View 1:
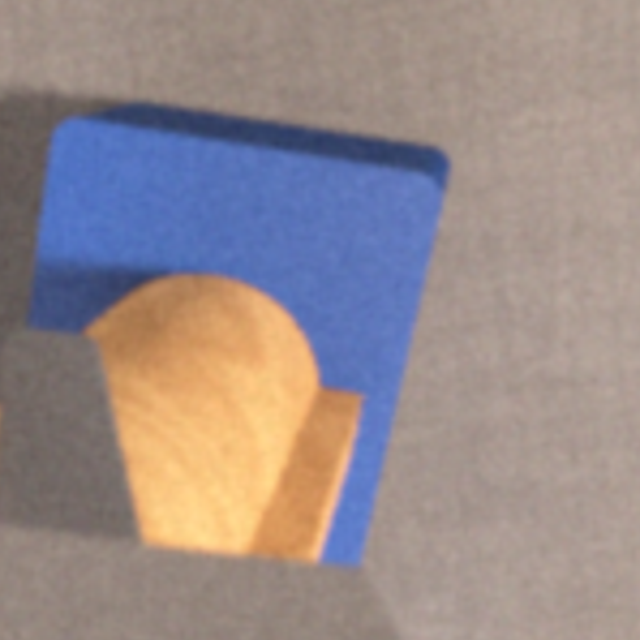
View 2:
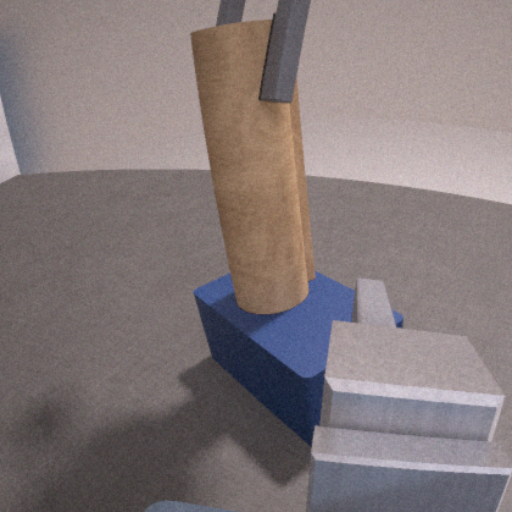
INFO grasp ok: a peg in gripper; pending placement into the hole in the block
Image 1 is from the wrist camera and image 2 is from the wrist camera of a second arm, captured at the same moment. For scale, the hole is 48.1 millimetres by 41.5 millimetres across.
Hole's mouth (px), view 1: (197, 393)
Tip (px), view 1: (197, 394)
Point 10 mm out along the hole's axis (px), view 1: (186, 408)
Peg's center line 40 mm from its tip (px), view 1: (148, 459)
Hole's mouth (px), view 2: (272, 293)
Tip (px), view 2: (272, 293)
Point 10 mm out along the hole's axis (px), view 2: (269, 278)
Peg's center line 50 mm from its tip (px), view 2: (259, 209)
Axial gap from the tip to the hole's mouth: 0.000 m
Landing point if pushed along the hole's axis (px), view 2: (272, 293)
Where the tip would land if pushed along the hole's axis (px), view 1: (197, 393)
